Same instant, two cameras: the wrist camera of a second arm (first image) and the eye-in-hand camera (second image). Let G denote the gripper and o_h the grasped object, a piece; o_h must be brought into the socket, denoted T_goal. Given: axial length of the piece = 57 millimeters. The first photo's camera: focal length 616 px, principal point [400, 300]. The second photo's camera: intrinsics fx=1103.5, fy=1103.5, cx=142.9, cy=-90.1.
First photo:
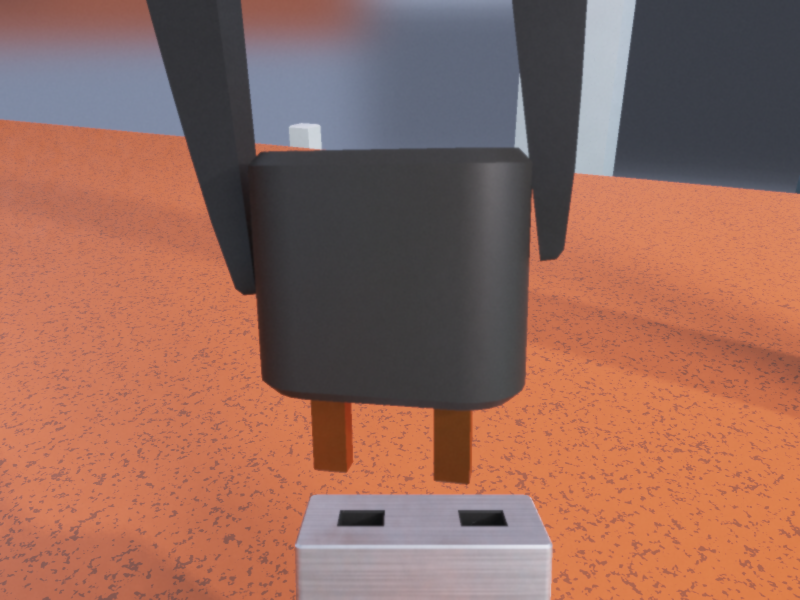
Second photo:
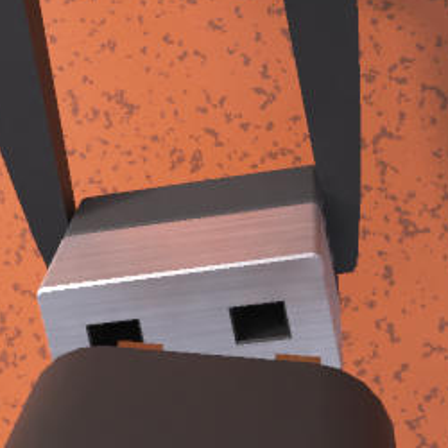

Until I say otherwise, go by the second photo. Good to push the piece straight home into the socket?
Not yet. Tilt the piece's back end 4 degrees away from the viewer, pivoting on its tip. Roll it 12 degrees anticlockwise, as seen from its back end. Shift the piece 0.51 cm to the left and 0.17 cm away from the viewer. Then slide it straight in.

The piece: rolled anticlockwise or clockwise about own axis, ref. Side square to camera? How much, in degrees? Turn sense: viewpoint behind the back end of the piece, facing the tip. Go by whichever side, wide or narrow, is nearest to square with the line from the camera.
8 degrees anticlockwise
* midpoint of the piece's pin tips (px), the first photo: [392, 473]
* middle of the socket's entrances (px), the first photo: [421, 517]
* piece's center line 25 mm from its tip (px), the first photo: [389, 340]
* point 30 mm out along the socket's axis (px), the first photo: [422, 357]
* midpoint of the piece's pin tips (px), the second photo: [218, 360]
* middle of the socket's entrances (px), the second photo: [187, 331]
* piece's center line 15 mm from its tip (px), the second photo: [209, 418]
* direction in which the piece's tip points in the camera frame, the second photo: [0.15, -0.09, 0.99]
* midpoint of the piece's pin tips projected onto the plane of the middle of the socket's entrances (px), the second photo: [223, 328]
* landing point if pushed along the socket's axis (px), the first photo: [392, 517]

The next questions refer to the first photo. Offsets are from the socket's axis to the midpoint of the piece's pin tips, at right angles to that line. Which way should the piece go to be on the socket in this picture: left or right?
right

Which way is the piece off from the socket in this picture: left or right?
left
